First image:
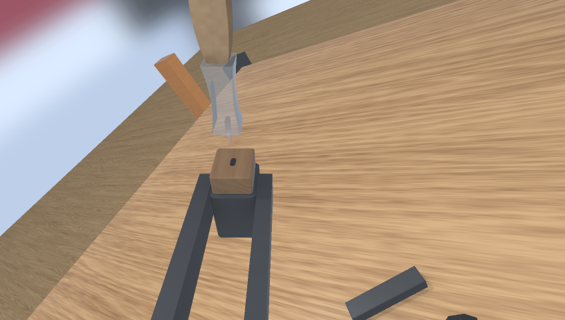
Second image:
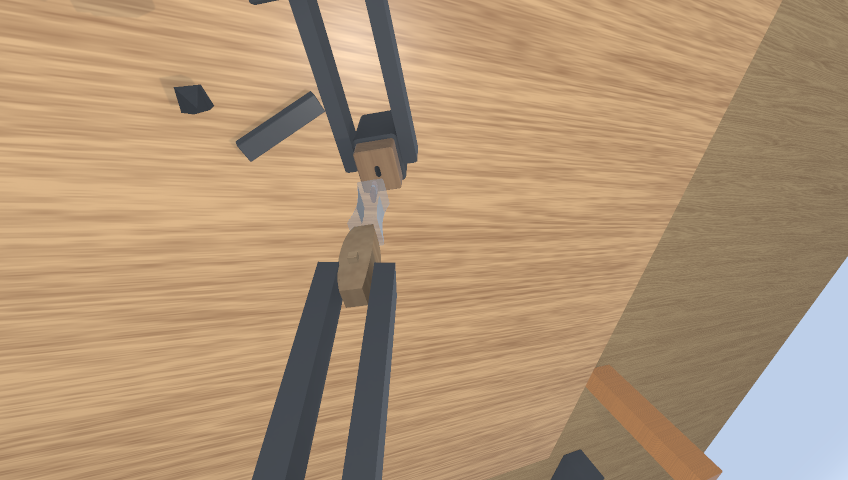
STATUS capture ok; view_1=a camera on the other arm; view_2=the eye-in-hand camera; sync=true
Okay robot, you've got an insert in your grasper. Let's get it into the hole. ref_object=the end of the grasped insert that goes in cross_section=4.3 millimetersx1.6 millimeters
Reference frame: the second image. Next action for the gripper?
It's lined up and straight, so slide it straight in.
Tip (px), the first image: (230, 143)
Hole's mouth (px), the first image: (233, 161)
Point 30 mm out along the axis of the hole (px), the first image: (223, 92)
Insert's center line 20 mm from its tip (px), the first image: (223, 94)
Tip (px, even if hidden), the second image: (375, 183)
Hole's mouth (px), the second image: (377, 171)
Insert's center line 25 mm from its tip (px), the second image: (368, 221)
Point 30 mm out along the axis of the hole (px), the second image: (369, 214)
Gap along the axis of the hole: 9.1 mm
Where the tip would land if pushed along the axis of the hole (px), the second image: (377, 171)
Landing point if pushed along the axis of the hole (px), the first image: (233, 161)
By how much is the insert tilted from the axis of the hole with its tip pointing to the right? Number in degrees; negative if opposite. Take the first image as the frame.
0
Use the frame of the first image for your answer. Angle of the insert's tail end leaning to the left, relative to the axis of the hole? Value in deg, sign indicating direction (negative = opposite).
0
